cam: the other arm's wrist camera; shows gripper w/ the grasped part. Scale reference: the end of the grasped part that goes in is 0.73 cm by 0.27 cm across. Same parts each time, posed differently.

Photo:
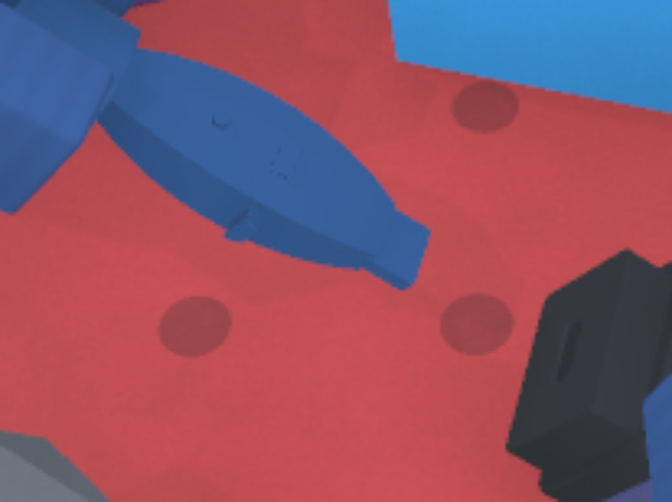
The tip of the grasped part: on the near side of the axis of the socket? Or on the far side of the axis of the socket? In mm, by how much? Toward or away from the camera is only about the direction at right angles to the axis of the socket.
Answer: 0.0 mm
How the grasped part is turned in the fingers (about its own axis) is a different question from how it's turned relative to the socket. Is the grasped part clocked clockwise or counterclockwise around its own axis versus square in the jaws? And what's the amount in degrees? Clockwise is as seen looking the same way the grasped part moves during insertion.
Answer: 0°
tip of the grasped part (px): (417,260)

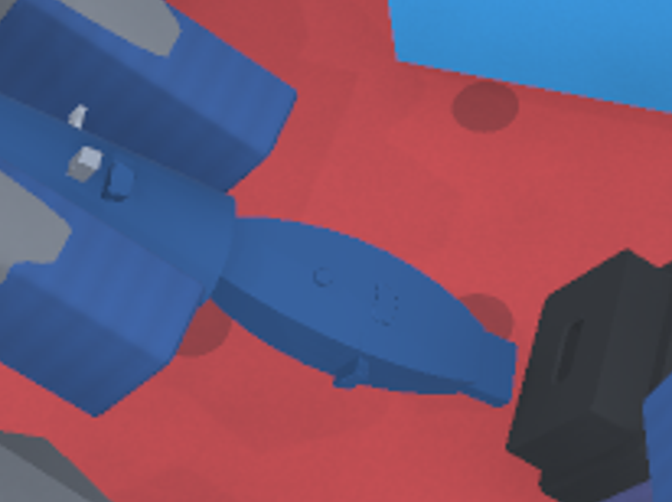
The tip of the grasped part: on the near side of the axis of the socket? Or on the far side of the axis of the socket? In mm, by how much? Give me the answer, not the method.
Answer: 4.3 mm to the far side
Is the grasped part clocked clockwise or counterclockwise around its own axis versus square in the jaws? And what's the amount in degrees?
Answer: 0°
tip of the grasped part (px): (508,376)

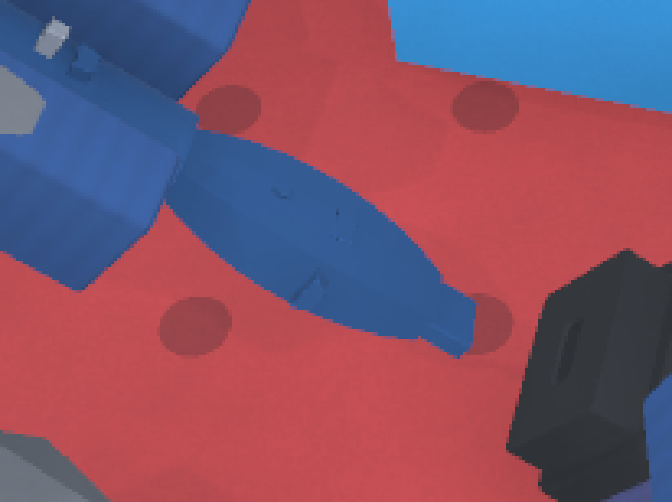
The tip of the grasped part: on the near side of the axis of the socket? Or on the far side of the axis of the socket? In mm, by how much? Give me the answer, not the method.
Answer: 2.4 mm to the far side
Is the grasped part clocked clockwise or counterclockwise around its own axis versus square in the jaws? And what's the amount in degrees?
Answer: 15° counterclockwise
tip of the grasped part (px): (467,330)

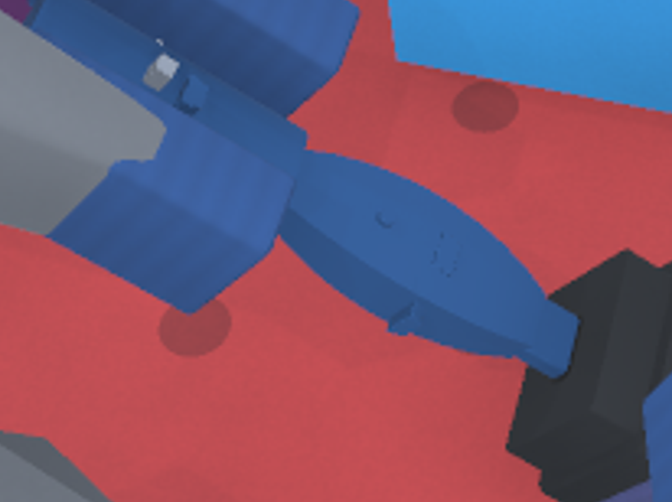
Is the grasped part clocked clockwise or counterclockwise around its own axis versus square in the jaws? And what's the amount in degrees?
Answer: 0°
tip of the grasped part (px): (566,348)

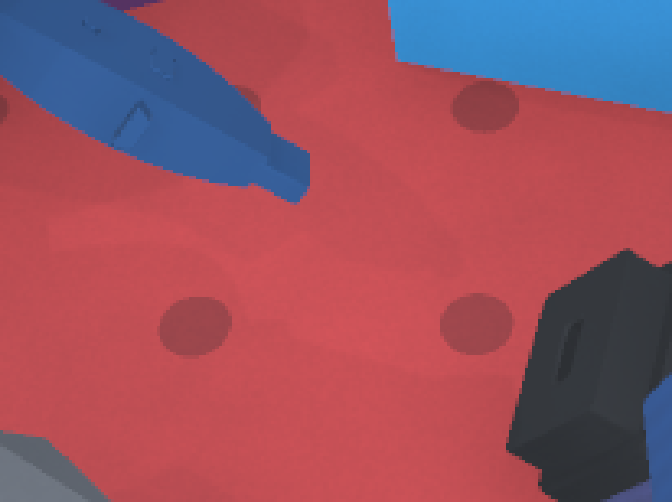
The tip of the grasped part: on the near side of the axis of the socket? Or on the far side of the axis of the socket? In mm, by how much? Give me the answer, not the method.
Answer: 1.9 mm to the near side
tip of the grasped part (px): (302,178)

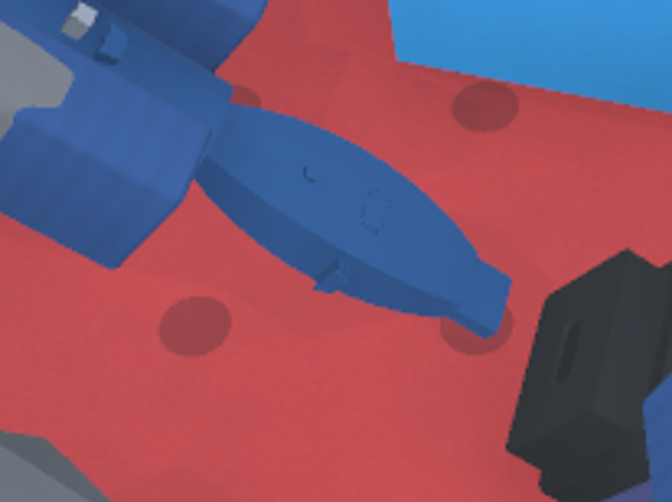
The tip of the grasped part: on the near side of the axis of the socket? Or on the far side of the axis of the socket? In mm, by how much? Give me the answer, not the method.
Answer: 0.1 mm to the near side
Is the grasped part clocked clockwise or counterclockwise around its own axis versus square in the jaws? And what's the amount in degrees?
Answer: 0°
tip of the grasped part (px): (499,308)

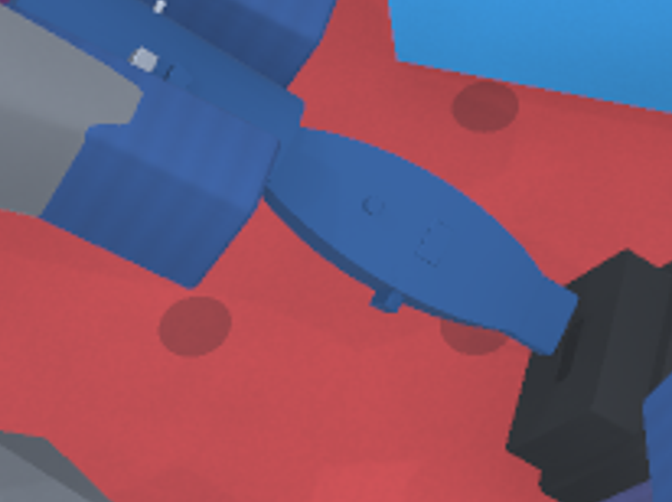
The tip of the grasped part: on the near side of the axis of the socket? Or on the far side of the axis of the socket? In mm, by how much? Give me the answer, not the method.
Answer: 1.1 mm to the near side
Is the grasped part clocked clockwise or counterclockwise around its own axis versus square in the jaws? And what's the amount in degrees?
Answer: 25° clockwise
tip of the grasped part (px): (560,326)

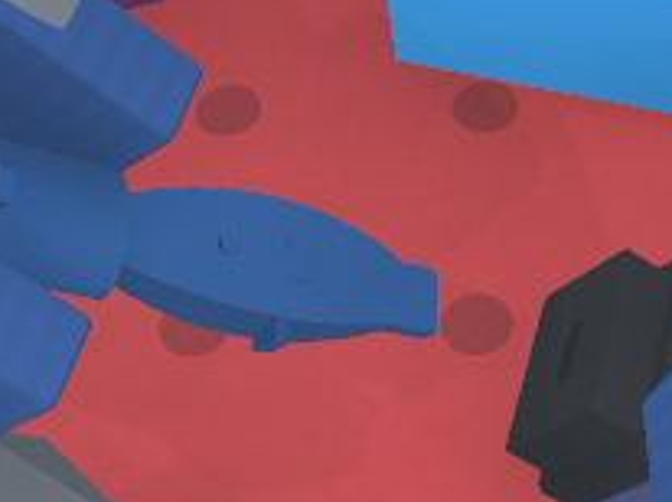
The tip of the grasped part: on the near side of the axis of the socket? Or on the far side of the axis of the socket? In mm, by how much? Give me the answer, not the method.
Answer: 1.5 mm to the near side
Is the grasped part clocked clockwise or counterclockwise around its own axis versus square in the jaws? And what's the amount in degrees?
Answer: 2° clockwise
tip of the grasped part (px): (429,304)
